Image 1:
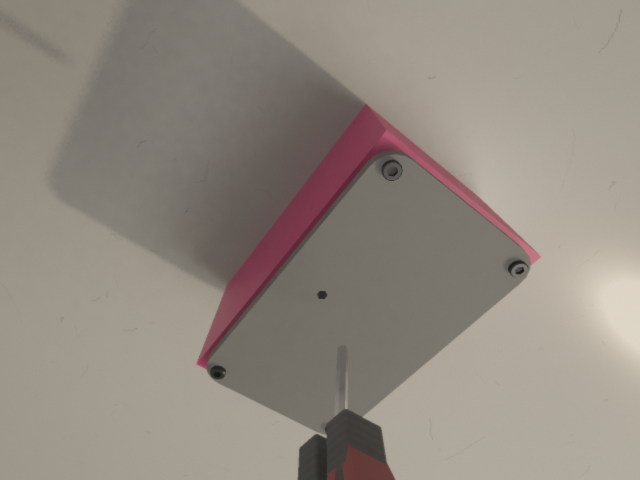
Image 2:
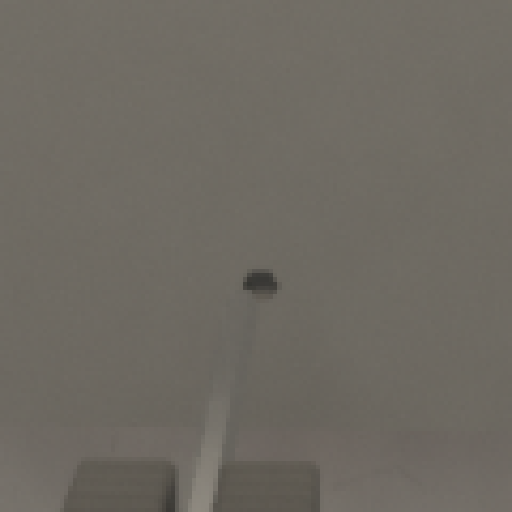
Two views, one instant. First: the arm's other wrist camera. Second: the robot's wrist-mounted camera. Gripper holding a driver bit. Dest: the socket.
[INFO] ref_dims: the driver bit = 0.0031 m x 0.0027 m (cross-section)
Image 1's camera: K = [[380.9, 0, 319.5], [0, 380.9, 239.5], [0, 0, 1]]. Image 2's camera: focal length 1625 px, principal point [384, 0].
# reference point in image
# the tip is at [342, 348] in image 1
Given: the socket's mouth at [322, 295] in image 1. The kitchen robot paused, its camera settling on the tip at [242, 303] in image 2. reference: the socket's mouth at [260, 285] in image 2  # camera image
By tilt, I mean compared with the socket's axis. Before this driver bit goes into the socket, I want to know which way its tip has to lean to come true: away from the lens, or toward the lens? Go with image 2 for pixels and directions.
Away from the lens

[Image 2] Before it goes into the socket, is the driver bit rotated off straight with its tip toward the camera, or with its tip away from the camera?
It's rotated with its tip toward the camera.

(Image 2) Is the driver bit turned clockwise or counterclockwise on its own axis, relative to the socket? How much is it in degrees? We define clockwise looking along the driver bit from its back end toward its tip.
Unclear from this view: somewhere between 23° clockwise and 5° counterclockwise. A closer look or another angle would help.

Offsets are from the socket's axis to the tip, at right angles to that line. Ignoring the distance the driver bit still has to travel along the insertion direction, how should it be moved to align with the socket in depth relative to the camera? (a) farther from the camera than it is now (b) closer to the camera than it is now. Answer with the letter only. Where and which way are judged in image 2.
a

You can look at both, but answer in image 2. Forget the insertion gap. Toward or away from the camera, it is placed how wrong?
Too much toward the camera

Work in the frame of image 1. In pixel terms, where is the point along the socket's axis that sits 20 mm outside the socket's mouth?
[322, 336]

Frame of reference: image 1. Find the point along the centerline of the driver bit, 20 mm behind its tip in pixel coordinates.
[341, 403]

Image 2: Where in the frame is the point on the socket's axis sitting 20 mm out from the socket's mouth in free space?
[243, 378]

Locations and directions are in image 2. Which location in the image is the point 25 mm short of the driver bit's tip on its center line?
[208, 480]

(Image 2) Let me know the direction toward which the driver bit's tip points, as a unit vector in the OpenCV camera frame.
[0.01, -0.33, 0.94]

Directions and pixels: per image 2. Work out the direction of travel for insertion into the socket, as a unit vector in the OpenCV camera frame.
[0.00, -0.23, 0.97]

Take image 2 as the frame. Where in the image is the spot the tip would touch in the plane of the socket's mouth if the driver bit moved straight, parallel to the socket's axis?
[259, 217]

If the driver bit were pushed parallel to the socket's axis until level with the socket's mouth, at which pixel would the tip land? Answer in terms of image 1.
[339, 305]

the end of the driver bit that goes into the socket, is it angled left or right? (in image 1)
right

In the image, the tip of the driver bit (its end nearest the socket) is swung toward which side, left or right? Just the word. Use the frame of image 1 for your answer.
right
